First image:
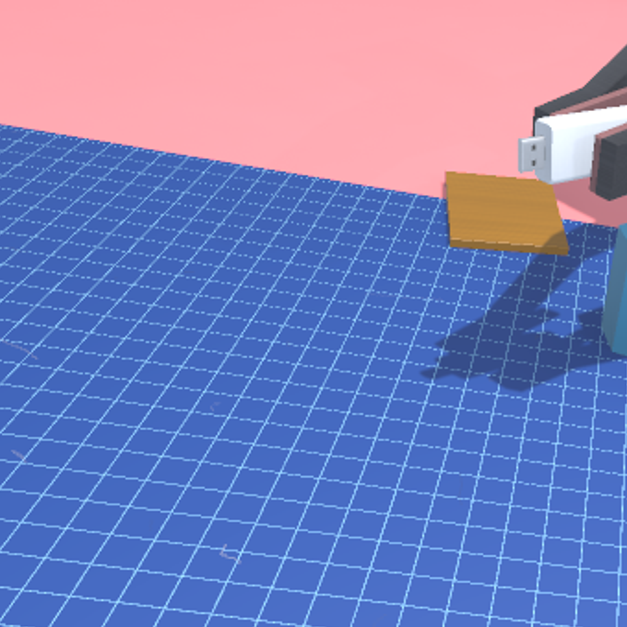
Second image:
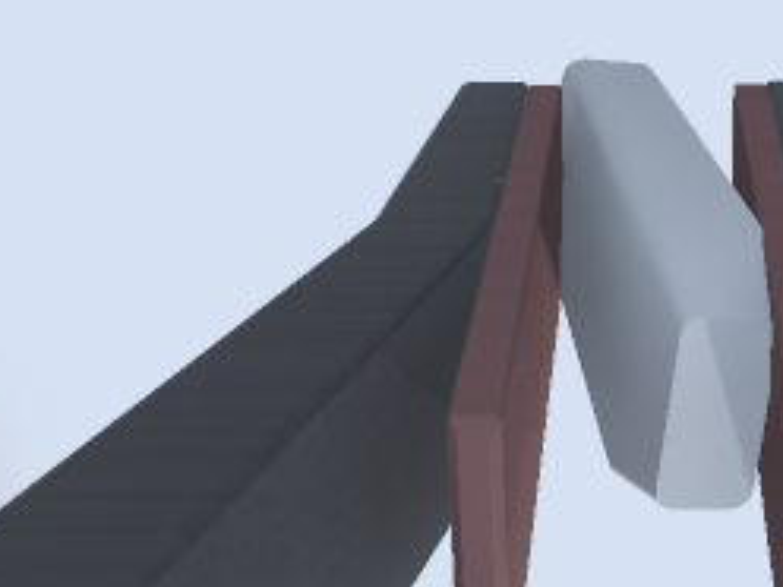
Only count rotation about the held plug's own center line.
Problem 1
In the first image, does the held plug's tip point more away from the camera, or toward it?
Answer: toward
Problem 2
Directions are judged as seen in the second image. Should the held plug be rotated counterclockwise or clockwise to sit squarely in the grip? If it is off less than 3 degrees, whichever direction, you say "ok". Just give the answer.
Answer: counterclockwise
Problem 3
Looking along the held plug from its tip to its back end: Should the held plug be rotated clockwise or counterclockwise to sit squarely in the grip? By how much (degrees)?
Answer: 9 degrees clockwise
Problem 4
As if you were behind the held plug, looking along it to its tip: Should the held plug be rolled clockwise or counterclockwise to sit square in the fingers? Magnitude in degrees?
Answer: 9 degrees counterclockwise
